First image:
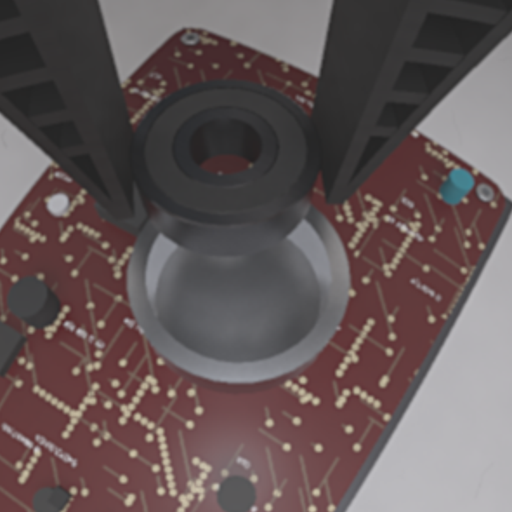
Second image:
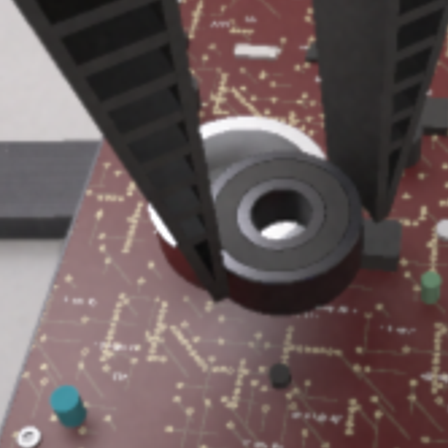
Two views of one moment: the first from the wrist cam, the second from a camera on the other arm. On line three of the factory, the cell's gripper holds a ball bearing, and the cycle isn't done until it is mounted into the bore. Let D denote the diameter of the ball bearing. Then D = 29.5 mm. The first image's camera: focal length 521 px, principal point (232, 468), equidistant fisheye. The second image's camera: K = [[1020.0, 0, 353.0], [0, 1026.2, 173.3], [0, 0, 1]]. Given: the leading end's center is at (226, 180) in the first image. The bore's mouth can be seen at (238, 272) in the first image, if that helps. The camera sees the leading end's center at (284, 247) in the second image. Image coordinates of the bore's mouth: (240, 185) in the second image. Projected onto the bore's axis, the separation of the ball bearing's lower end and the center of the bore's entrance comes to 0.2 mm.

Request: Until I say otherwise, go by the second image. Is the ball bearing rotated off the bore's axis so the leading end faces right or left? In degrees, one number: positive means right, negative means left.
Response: 0
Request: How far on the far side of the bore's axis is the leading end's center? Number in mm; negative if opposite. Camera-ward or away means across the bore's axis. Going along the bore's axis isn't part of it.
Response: -16.2
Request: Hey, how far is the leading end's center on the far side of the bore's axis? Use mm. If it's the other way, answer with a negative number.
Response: -16.2
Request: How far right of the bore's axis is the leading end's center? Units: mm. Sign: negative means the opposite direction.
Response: 6.8
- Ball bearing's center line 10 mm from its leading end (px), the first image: (225, 147)
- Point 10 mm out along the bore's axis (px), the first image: (239, 247)
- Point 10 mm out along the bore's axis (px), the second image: (234, 152)
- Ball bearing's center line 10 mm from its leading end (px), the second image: (281, 215)
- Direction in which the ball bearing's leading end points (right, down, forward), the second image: [0.01, 0.63, 0.78]
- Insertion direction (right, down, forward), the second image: [0.02, 0.62, 0.78]
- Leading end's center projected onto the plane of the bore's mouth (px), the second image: (285, 248)
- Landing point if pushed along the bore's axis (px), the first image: (226, 181)
